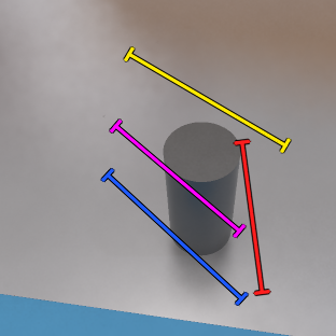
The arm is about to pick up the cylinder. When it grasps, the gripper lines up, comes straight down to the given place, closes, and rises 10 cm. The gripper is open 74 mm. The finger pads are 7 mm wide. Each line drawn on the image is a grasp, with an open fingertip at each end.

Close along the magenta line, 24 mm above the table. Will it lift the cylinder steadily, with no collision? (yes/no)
yes
